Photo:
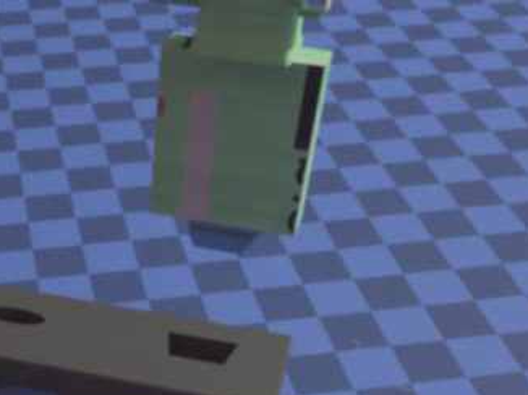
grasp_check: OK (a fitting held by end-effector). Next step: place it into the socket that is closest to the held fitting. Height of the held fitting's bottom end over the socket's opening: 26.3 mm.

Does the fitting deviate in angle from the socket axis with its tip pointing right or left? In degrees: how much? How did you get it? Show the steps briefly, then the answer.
Tip at (221, 244)
30 mm back along its center line: (242, 77)
If it were straight, that would be at (237, 86)
The difference has a component of 4.8 px right
At about 6.1 px/mm, that's 4.8 / 6.1 = 0.8 mm
Its rear end leans asin(0.8 / 30) = 2° that way, so its tip points left
So: left, 2 degrees
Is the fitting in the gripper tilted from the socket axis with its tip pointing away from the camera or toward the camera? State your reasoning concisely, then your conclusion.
Tip at (221, 244)
30 mm back along its center line: (242, 77)
If it were straight, that would be at (237, 86)
The difference has a component of 11.4 px away from the camera
At about 2.75 px/mm, that's 11.4 / 2.75 = 4.1 mm
Its rear end leans asin(4.1 / 30) = 8° that way, so its tip points toward the camera
So: toward
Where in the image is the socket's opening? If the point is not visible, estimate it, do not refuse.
(199, 348)
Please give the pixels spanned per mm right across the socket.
4.7
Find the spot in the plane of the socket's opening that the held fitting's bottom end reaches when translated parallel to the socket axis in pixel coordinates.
(210, 351)
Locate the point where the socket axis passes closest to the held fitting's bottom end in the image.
(208, 241)
